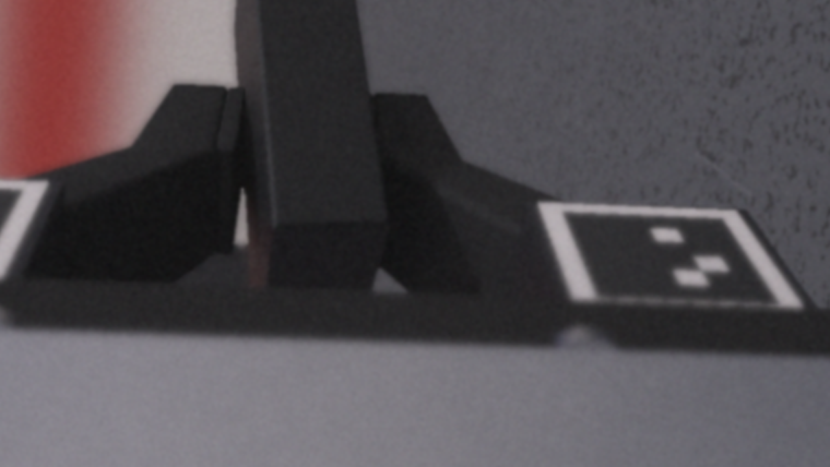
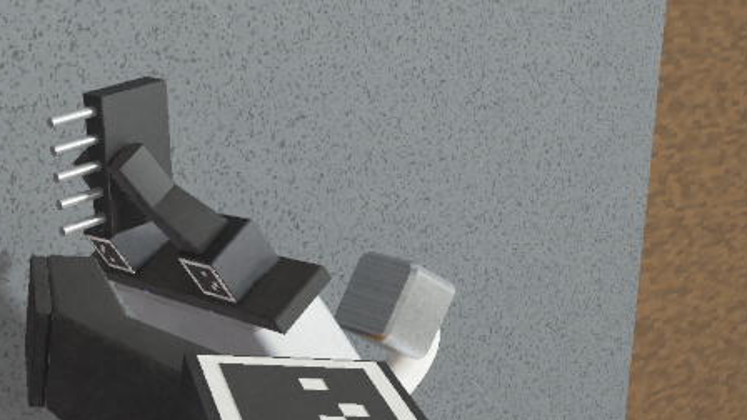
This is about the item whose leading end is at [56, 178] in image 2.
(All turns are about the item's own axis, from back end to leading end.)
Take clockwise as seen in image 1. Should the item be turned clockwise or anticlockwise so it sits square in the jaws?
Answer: Clockwise

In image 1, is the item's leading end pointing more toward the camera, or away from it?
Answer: Away
